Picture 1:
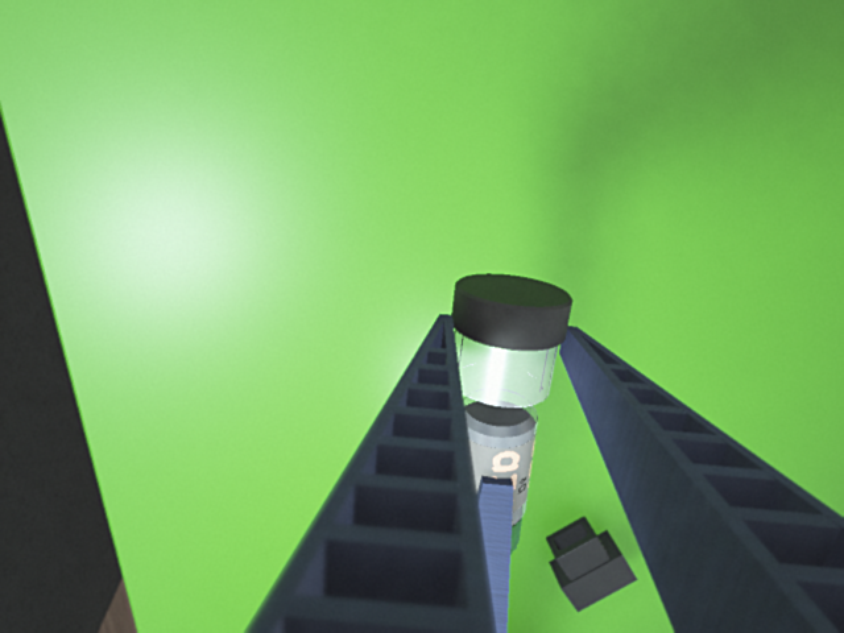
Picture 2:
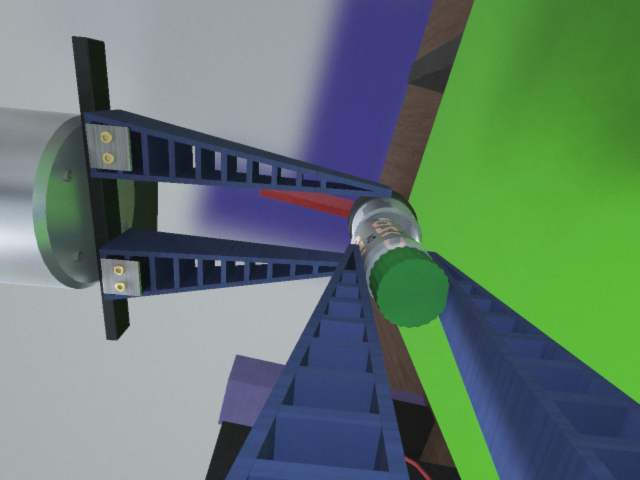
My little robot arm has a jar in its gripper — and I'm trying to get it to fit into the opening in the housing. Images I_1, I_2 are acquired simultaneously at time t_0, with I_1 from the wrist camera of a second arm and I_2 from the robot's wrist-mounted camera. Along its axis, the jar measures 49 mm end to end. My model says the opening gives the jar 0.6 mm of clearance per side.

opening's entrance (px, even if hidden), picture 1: [498, 383]
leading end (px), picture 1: [497, 406]
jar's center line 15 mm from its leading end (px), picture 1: [493, 448]
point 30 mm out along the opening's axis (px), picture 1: [484, 470]
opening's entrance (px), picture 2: [387, 240]
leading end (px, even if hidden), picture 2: [377, 243]
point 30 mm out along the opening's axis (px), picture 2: [397, 270]
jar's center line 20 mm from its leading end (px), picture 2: [389, 260]
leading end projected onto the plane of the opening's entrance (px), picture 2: [376, 239]
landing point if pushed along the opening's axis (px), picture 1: [500, 390]
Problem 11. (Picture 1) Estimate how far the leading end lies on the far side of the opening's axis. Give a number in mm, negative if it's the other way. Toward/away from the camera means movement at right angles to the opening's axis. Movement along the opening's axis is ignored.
-4.5
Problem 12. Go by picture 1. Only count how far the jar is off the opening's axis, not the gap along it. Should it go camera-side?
No.
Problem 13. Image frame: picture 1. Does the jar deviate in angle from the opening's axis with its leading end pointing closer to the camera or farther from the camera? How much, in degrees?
7° closer
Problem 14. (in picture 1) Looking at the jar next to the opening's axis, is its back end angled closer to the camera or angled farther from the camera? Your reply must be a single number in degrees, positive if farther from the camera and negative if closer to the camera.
7
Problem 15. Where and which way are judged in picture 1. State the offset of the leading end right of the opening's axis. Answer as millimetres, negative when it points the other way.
0.8
